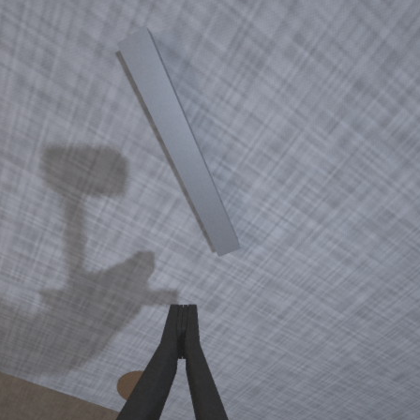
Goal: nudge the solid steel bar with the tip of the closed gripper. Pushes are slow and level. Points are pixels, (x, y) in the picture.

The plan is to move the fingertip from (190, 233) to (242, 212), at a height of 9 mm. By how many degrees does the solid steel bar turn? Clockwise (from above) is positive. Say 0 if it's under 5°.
-25
